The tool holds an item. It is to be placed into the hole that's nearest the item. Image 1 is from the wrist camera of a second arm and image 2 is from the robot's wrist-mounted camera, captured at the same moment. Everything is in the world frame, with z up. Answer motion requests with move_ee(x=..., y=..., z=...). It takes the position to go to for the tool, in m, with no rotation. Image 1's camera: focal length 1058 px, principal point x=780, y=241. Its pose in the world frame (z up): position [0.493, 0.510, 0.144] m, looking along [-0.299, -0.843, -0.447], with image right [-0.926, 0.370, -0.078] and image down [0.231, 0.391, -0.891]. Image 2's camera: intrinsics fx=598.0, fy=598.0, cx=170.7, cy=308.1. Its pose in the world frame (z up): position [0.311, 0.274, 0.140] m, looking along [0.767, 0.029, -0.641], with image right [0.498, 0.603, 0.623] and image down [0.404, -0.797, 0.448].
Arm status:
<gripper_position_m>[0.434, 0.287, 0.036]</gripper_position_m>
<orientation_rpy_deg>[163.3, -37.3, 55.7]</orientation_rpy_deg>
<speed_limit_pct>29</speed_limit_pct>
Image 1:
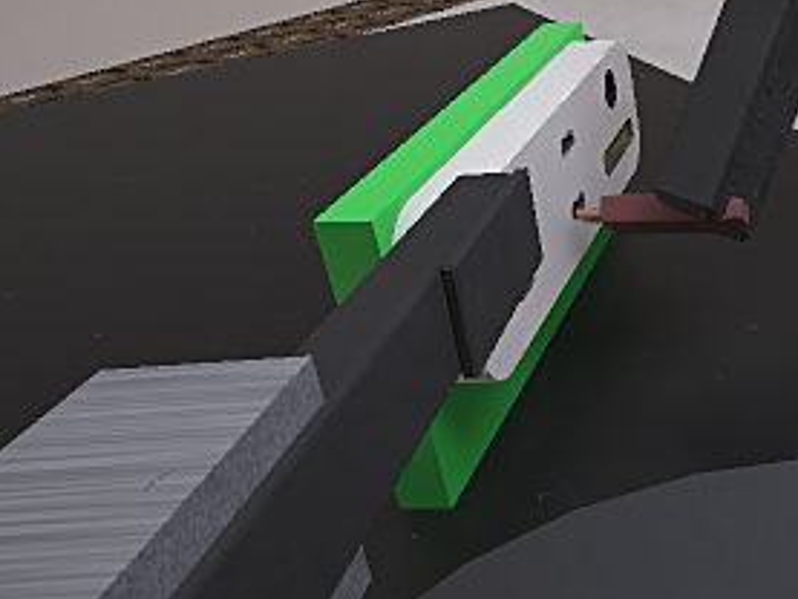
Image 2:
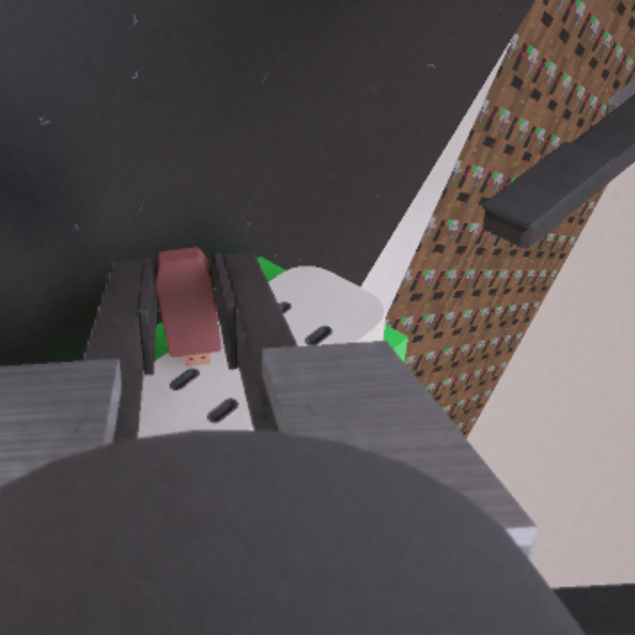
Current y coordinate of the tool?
0.287 m
